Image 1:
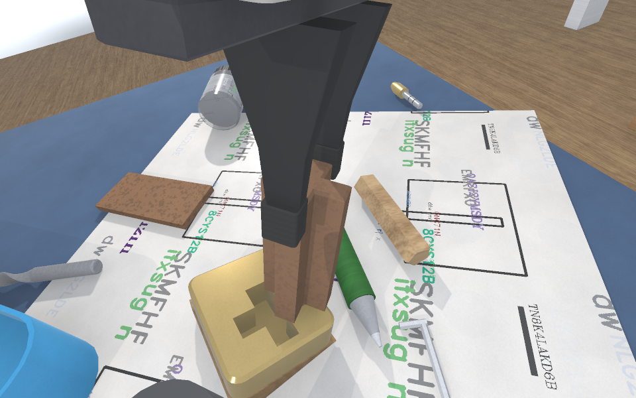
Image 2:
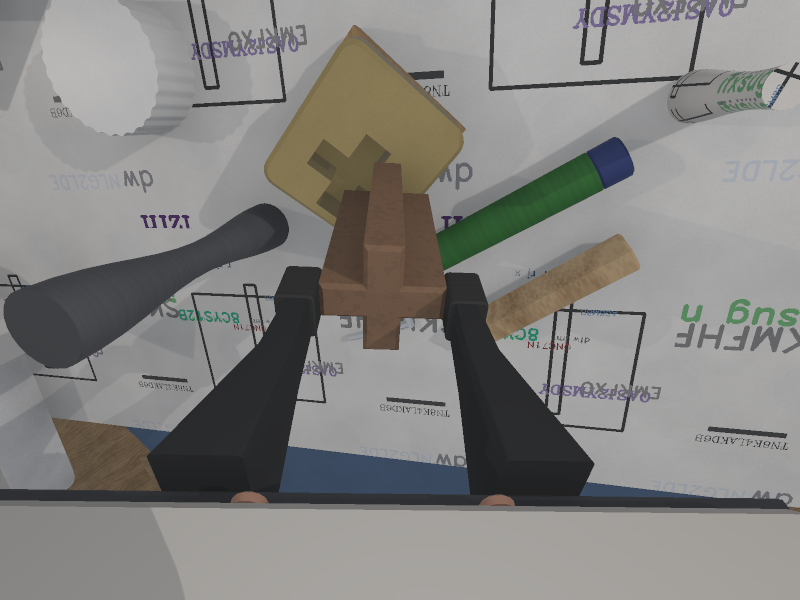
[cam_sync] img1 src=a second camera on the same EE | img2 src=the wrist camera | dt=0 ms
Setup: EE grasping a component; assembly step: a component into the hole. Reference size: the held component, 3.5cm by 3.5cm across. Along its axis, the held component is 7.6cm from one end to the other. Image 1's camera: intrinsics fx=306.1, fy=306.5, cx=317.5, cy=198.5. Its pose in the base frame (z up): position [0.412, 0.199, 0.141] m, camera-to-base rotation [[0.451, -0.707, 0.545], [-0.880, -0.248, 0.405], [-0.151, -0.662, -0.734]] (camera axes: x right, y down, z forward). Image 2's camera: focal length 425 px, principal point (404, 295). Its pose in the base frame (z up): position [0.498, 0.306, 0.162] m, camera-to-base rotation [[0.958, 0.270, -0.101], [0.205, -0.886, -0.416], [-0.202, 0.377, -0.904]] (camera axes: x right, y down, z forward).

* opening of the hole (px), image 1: (270, 310)
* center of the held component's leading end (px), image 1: (297, 293)
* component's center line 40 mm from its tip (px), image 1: (301, 243)
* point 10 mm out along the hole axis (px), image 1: (270, 299)
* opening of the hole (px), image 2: (352, 179)
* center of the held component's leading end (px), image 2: (386, 203)
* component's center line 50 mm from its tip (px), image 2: (384, 259)
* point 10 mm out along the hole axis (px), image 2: (350, 187)
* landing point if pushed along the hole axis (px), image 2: (386, 202)
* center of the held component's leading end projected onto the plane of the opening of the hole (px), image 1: (297, 295)

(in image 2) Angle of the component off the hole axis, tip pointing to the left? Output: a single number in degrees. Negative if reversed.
0

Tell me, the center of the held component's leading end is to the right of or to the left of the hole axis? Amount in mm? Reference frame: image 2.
right, 15.3 mm

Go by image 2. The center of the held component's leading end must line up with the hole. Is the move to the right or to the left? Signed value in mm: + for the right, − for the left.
-15.3

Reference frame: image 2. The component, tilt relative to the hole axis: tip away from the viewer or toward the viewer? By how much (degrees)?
0 degrees

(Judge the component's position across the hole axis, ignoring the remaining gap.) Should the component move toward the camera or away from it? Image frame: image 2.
toward

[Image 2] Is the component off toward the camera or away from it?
away

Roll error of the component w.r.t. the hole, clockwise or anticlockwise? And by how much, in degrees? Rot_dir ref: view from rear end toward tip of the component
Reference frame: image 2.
anticlockwise, 36 degrees

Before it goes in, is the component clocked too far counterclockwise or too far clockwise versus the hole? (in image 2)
counterclockwise

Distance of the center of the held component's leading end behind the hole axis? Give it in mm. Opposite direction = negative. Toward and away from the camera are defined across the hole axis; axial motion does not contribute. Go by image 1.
9.8

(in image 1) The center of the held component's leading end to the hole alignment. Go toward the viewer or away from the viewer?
toward

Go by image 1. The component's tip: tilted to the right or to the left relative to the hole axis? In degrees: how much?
0 degrees
